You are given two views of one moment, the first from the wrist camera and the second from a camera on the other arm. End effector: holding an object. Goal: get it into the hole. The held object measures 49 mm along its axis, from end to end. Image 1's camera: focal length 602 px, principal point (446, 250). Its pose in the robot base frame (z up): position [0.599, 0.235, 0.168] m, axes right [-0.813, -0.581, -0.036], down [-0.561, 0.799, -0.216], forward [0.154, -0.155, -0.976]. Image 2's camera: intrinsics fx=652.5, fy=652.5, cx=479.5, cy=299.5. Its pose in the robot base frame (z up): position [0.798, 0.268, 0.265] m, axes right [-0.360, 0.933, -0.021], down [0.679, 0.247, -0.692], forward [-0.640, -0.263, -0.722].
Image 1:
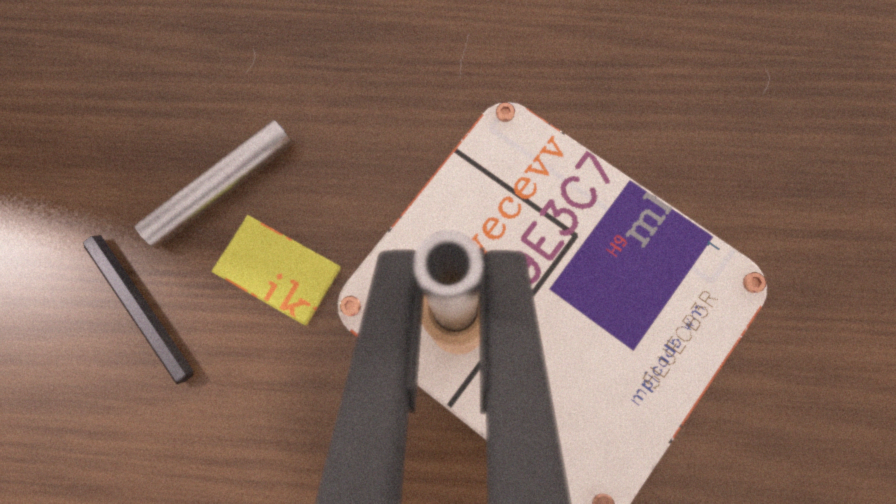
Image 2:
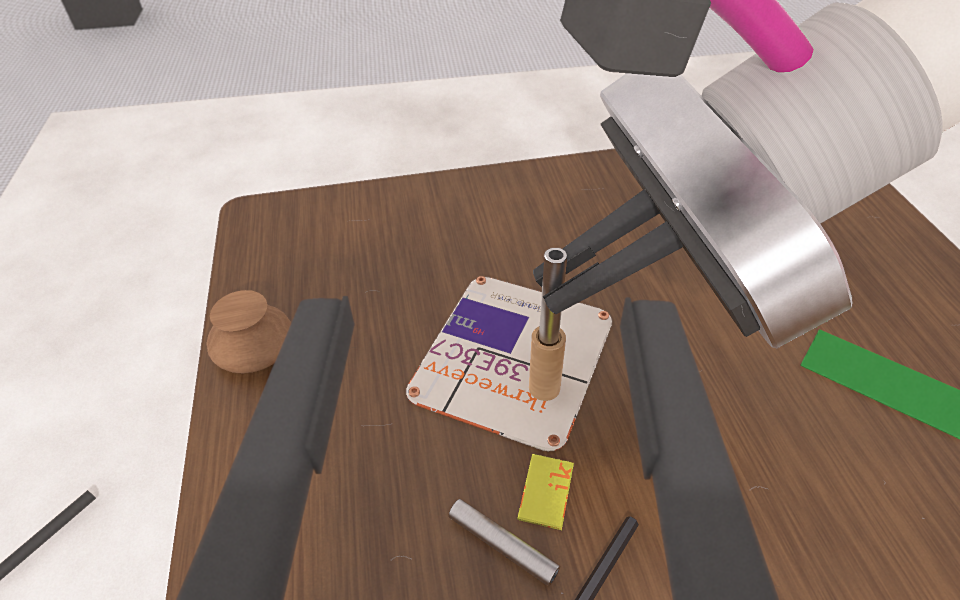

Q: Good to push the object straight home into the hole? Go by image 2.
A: Yes. It's lined up and straight, so guide it straight in.
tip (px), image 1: (454, 308)
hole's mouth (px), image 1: (455, 308)
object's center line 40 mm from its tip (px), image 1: (449, 275)
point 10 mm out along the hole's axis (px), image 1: (454, 302)
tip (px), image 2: (548, 336)
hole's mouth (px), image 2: (548, 336)
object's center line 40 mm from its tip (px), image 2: (554, 271)
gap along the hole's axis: 0 mm
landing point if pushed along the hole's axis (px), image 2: (548, 336)
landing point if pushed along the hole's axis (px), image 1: (454, 308)
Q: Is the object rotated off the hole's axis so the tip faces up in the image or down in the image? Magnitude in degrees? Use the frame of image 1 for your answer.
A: 0 degrees
